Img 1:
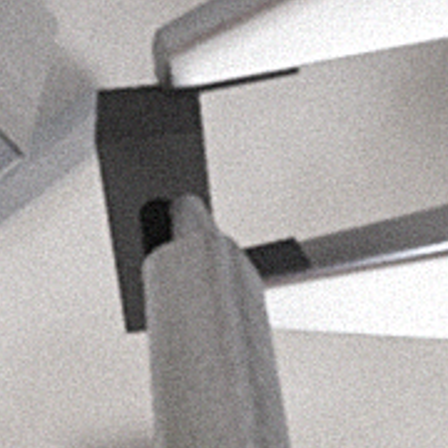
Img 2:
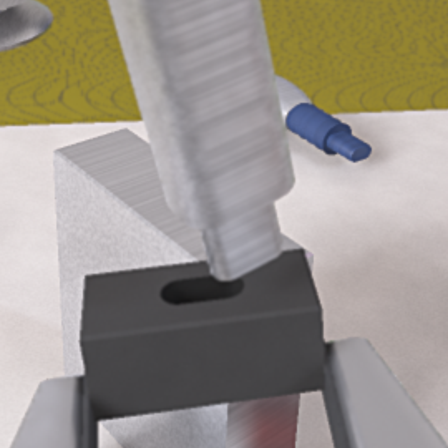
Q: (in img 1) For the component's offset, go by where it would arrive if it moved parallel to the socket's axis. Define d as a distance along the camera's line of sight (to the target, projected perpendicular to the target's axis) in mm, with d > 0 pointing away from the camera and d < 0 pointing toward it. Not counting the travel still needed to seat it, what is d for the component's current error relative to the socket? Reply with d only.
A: -7.3
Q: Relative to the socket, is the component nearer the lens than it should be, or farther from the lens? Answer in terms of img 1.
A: Nearer
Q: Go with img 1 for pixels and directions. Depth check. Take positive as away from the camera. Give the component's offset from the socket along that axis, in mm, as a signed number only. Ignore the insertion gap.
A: -7.3
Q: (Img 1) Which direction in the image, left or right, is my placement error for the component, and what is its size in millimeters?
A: Right, 5.2 mm
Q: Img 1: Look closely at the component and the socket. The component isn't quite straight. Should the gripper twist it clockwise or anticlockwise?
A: clockwise
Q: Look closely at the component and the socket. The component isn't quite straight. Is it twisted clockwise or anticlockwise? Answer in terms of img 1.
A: anticlockwise
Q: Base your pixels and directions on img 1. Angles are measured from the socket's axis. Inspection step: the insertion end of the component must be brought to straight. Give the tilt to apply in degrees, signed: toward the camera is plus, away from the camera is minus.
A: -7°
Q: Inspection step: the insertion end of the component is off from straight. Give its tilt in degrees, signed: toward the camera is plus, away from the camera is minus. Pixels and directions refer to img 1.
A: 7°
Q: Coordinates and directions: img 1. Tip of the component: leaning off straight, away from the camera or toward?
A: Toward
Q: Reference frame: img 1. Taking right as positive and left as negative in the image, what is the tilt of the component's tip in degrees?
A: -2°
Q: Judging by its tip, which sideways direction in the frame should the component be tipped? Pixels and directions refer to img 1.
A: Right
